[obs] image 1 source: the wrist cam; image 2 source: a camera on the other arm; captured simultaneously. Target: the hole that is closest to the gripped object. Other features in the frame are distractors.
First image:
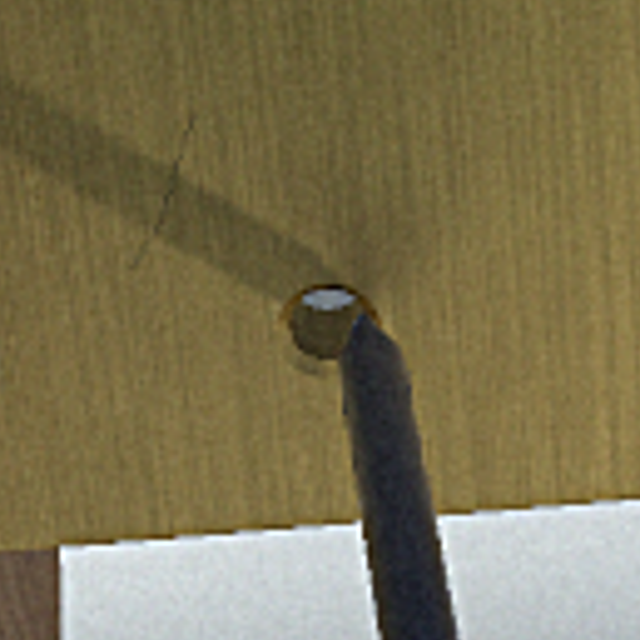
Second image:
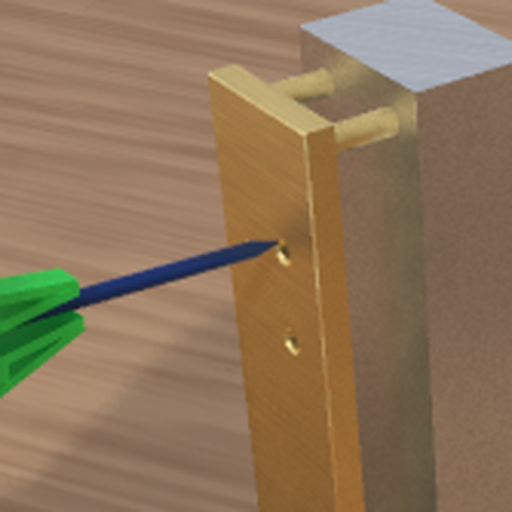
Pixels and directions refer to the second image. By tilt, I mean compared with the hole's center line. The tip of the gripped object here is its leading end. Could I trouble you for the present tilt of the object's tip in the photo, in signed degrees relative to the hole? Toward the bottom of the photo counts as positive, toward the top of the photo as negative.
+3°
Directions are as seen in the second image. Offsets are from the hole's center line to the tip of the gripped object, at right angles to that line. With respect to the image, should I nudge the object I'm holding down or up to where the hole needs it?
down
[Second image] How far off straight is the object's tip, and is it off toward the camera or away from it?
2°, away from the camera
